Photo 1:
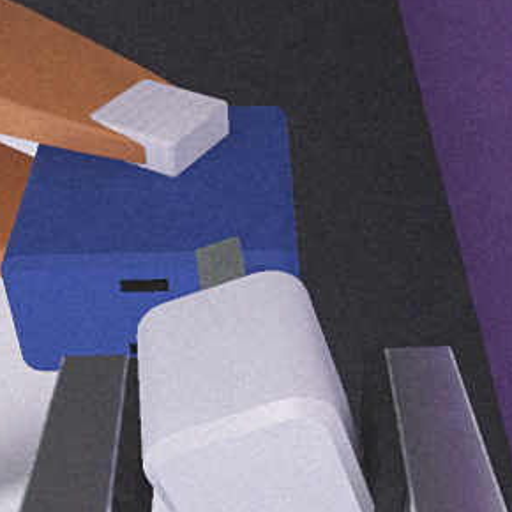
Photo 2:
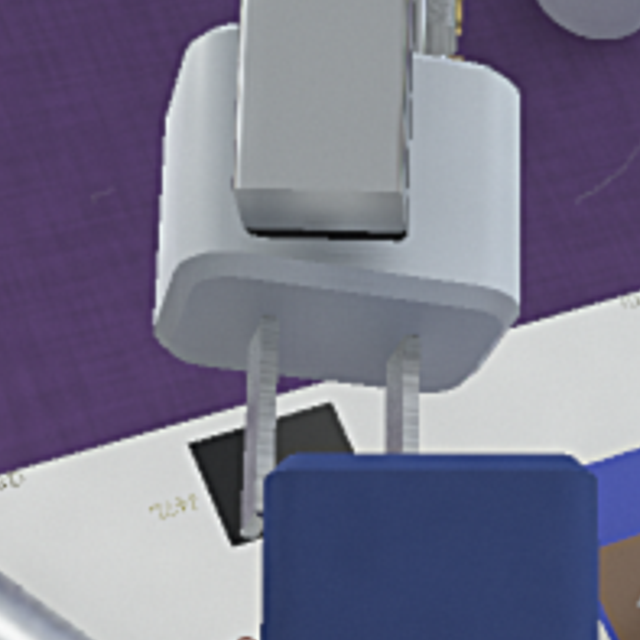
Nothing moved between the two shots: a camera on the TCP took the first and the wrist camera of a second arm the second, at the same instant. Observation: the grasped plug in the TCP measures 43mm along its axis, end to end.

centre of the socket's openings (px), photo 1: [148, 318]
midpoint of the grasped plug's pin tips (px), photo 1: [232, 277]
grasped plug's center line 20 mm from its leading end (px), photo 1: [248, 371]
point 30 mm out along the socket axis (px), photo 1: [132, 467]
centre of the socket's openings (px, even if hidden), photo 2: [428, 519]
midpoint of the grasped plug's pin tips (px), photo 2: [328, 535]
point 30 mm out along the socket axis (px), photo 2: [430, 166]
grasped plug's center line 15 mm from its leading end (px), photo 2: [333, 375]
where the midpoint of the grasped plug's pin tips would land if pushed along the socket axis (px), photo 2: [328, 555]
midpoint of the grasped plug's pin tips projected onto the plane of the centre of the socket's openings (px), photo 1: [232, 270]
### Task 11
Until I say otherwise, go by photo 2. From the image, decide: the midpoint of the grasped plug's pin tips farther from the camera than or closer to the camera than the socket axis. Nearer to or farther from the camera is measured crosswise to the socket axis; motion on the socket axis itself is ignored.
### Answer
farther
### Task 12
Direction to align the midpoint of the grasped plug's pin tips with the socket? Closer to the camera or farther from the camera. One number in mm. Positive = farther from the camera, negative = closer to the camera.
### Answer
-14
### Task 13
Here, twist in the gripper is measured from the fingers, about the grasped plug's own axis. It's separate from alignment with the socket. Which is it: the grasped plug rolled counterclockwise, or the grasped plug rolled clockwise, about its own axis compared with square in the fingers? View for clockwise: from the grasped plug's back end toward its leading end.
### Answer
counterclockwise
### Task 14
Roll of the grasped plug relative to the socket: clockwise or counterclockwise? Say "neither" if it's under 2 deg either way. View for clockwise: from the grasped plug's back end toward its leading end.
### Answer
counterclockwise
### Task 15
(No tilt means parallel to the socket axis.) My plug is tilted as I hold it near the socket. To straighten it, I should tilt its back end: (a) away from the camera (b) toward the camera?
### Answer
b
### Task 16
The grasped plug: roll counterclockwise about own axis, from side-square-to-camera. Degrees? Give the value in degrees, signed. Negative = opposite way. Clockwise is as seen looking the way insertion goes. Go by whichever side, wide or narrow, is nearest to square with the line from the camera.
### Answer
12
